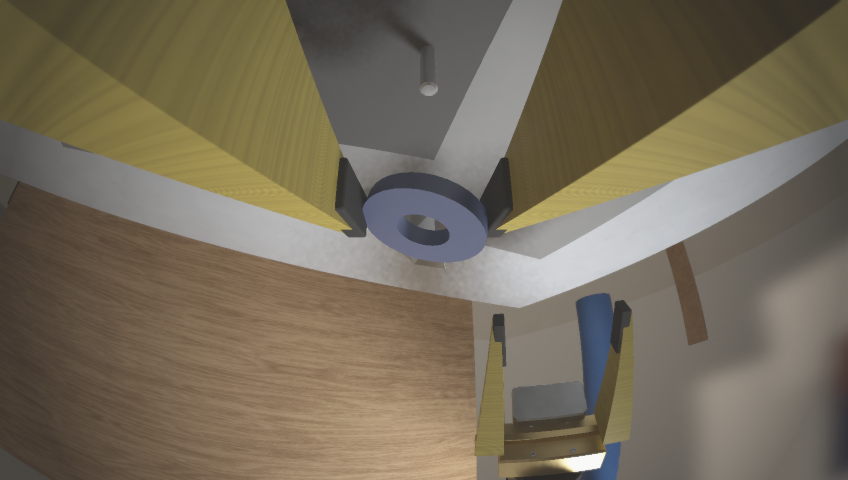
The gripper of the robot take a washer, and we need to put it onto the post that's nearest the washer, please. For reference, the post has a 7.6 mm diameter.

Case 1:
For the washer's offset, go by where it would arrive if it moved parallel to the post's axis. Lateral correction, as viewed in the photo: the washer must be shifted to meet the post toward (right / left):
Right
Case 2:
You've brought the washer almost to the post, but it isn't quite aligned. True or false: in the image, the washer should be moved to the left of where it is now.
False
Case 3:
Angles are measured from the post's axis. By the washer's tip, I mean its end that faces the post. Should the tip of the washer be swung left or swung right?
It should be swung left.
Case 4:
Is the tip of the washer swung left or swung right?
It's swung right.
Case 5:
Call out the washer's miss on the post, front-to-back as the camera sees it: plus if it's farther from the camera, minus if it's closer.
+18 mm
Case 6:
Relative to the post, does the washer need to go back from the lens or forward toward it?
Forward toward the lens, 18 mm.
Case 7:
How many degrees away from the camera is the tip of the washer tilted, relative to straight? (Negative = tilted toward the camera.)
3°
